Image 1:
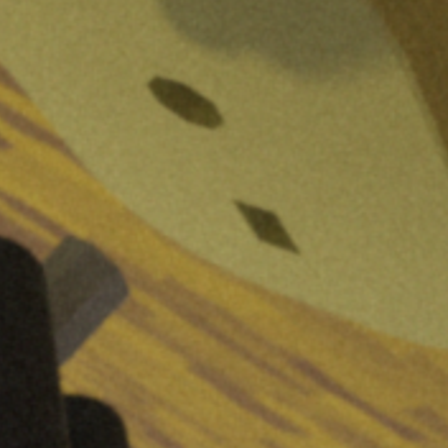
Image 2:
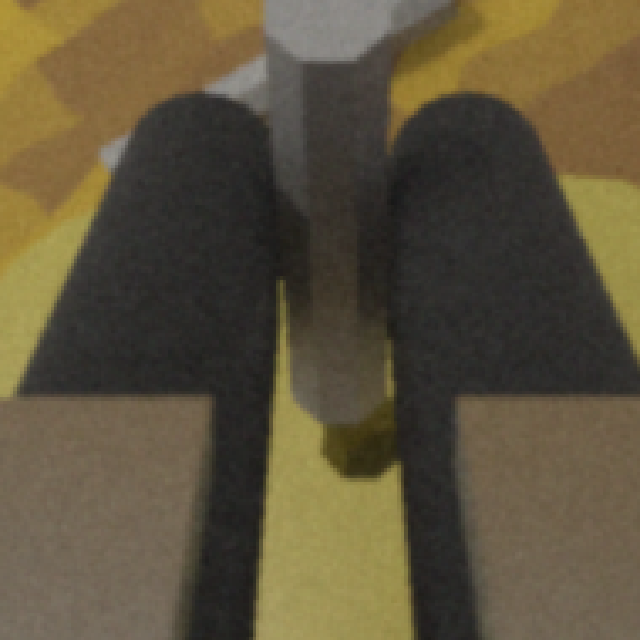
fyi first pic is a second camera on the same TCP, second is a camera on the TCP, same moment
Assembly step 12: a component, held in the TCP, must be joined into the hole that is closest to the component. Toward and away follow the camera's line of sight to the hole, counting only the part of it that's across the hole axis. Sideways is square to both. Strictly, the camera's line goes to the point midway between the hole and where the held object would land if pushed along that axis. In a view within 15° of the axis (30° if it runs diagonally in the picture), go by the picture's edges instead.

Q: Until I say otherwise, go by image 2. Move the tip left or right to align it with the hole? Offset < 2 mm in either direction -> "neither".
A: neither
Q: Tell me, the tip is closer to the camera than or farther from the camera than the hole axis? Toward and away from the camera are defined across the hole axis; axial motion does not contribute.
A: closer
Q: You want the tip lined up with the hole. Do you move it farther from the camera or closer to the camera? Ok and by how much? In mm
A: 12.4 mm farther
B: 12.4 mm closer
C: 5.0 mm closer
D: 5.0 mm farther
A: D
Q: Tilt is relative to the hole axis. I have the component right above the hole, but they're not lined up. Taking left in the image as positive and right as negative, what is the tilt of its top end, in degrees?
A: -13°
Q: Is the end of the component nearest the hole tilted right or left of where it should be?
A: left
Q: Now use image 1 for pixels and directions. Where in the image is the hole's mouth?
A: (185, 103)
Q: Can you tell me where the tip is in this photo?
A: (95, 269)
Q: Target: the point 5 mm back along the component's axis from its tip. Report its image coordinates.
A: (57, 308)
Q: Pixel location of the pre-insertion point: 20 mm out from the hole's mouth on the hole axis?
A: (69, 285)
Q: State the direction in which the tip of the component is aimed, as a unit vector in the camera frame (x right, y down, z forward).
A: [0.69, -0.67, 0.26]
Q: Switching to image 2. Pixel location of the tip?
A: (338, 379)
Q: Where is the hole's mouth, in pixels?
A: (365, 436)
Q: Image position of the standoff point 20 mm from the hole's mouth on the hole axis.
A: (300, 325)
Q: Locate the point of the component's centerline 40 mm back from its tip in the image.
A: (328, 51)
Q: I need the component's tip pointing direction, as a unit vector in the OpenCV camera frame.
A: [0.02, 0.68, 0.74]
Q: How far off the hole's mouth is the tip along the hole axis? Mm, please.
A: 18.6 mm
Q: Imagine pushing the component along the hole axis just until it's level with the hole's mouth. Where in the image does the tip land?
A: (396, 480)
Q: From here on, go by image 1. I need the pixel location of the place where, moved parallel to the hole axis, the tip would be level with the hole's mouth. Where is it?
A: (207, 92)
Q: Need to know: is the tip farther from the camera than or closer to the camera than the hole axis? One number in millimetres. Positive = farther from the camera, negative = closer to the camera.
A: -4.9
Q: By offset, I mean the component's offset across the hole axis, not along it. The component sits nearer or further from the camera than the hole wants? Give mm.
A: Nearer, 4.9 mm.
